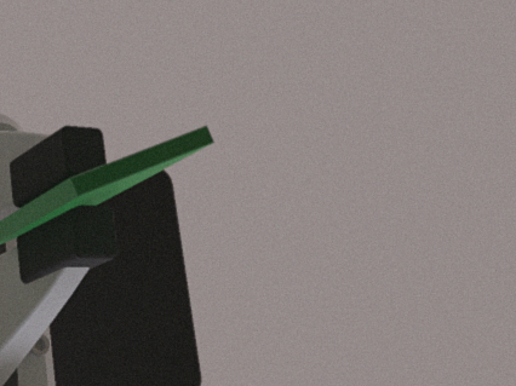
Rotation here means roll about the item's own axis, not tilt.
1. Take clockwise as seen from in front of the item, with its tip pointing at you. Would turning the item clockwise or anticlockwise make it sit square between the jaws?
clockwise

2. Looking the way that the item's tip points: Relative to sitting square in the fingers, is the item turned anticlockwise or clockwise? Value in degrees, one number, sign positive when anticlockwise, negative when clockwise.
-20

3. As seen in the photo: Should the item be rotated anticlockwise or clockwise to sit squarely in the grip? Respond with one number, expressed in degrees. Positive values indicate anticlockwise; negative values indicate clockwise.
-20
